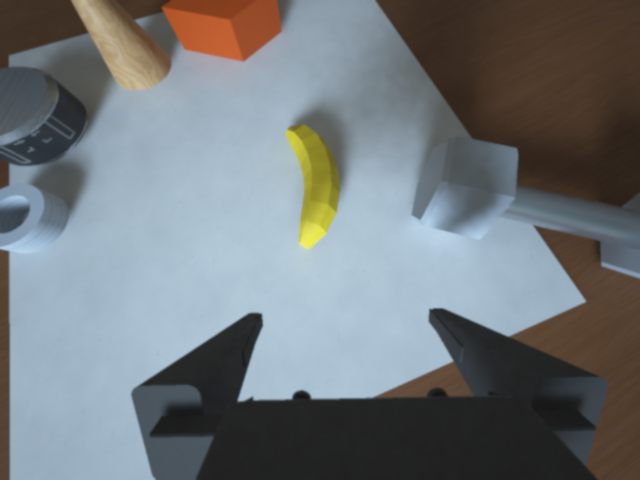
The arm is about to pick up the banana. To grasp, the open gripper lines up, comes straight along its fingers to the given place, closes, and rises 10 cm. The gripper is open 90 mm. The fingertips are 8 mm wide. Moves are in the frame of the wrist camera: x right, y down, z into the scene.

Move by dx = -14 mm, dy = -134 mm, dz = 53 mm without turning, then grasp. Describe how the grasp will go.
The fingers miss it, and close on air.

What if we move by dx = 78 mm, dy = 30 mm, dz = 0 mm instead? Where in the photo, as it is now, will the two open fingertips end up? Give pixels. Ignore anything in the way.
(404, 374) and (572, 370)

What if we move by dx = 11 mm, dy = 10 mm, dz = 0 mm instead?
(283, 336) and (449, 333)

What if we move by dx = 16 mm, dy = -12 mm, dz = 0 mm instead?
(291, 297) and (457, 292)

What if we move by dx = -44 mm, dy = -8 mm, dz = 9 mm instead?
(192, 299) and (345, 295)
